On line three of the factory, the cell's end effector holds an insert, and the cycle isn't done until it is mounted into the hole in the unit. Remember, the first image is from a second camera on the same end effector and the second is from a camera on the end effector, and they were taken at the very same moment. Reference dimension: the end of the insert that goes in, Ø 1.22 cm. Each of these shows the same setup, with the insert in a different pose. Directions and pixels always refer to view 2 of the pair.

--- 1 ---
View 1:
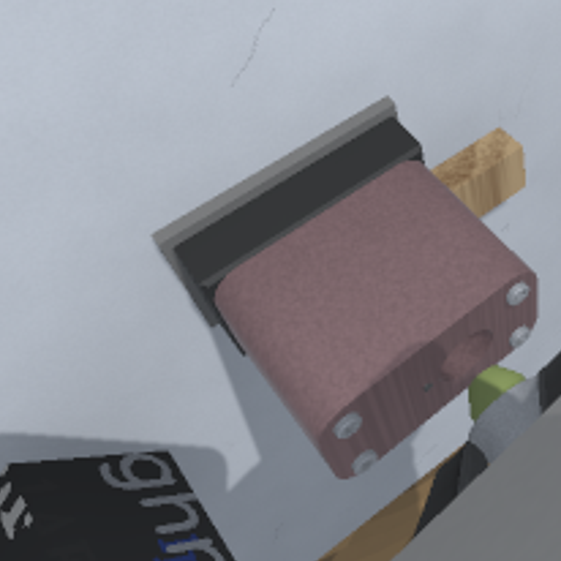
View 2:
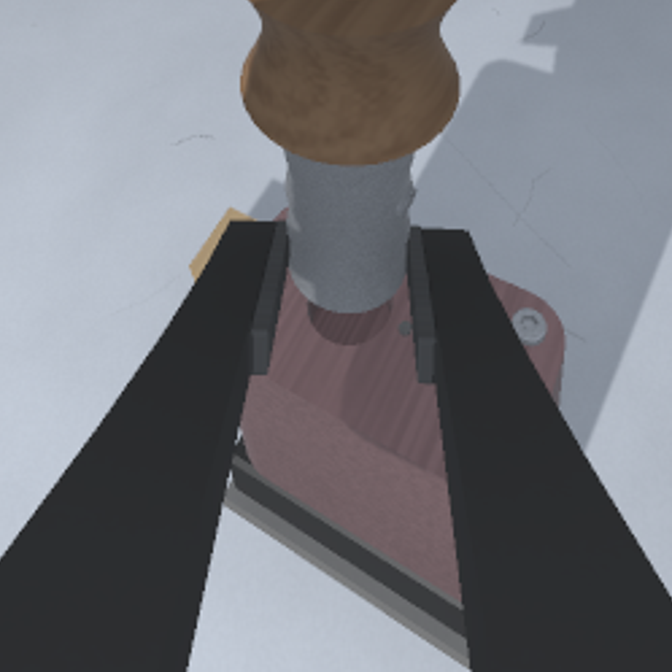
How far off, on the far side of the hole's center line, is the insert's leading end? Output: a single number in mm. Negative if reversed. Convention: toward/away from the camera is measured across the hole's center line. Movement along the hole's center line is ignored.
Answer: -1.5

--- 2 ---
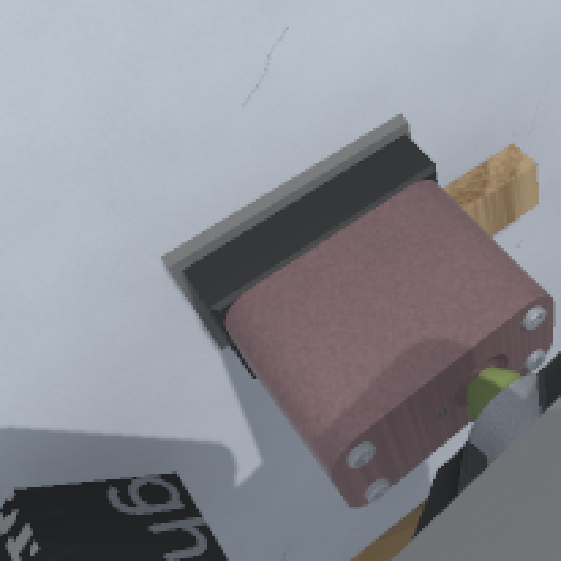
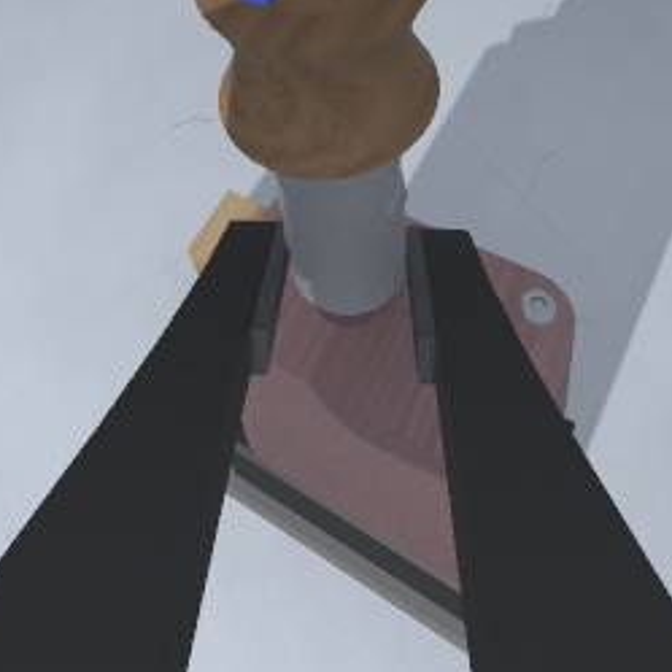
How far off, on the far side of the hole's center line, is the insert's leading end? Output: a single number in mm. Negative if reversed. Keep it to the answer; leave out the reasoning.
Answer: -0.4

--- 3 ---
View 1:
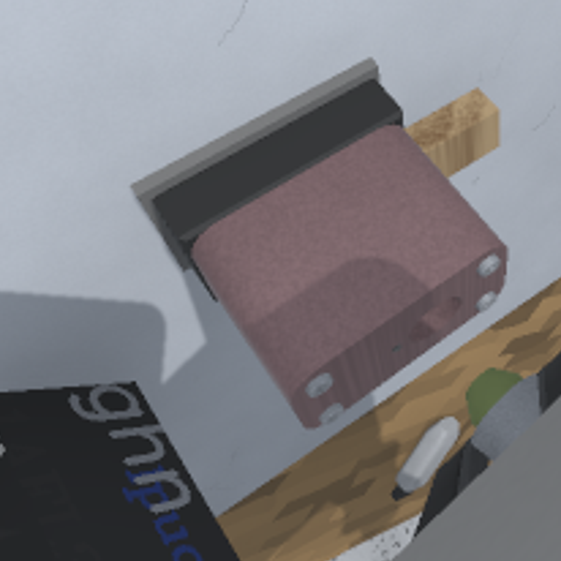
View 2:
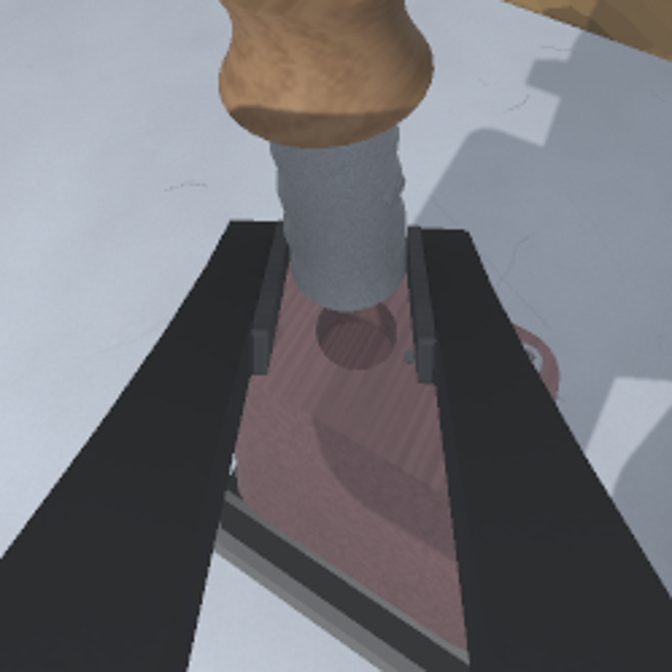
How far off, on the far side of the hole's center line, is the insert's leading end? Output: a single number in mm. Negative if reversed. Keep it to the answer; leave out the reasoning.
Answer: -5.6

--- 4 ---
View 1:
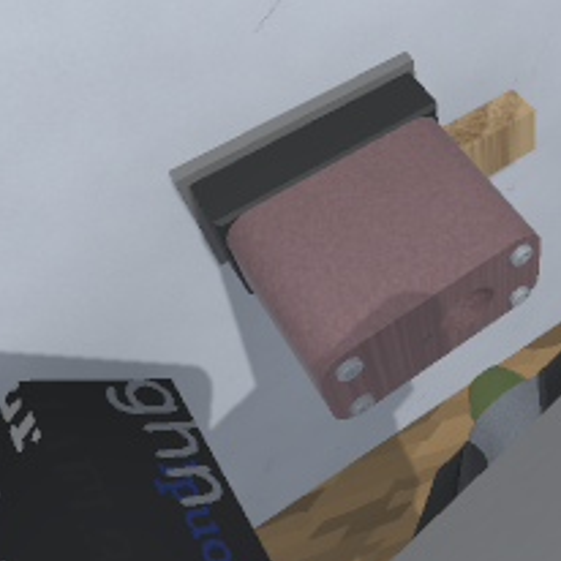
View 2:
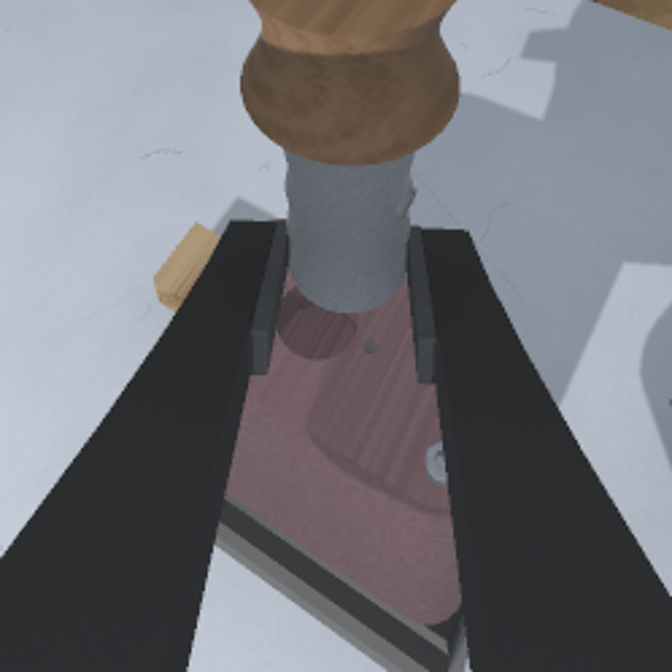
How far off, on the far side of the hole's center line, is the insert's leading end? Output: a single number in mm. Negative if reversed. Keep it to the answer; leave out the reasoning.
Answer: -3.6
